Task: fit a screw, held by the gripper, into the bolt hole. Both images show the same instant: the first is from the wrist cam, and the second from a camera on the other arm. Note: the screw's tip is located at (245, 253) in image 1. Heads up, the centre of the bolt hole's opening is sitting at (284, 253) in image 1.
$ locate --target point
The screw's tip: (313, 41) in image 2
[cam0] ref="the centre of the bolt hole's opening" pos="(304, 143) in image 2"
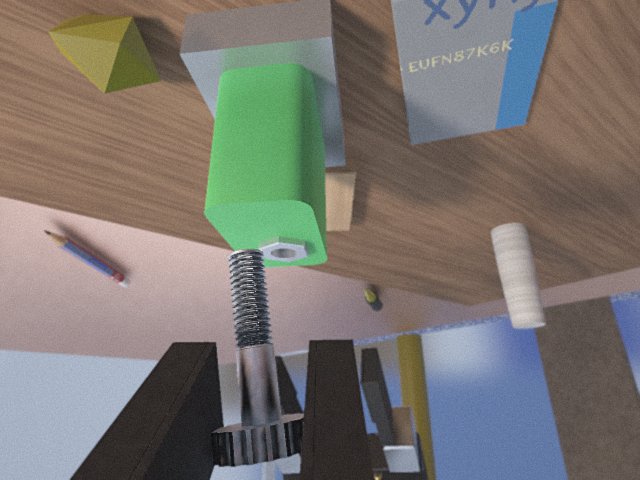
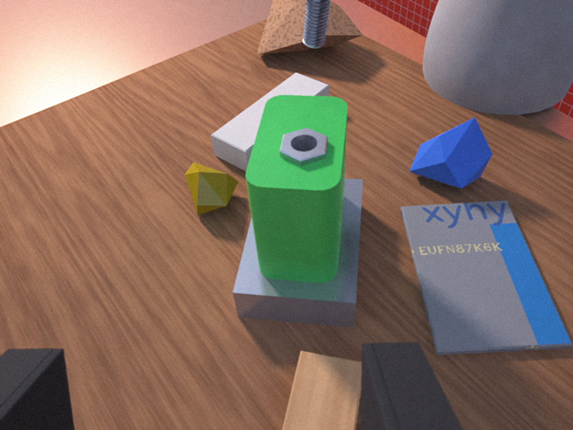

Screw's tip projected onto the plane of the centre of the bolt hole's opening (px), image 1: (249, 195)
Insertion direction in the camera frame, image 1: [-0.01, -0.92, 0.40]
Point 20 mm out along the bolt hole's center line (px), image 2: (302, 89)
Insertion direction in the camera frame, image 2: [0.05, 0.69, 0.73]
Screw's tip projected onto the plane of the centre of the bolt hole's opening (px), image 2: (314, 78)
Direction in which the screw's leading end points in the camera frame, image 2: [-0.06, 0.60, 0.80]

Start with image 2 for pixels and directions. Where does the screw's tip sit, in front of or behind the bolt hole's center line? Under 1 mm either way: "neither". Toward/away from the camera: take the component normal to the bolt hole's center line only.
Behind
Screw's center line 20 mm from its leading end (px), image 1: (254, 346)

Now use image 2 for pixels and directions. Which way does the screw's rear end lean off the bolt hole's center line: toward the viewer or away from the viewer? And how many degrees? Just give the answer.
6° toward
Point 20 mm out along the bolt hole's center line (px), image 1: (282, 315)
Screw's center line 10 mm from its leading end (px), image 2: (316, 16)

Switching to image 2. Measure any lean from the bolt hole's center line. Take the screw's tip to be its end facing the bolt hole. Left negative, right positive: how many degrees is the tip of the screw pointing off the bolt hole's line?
-6°

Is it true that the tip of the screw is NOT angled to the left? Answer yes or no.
no
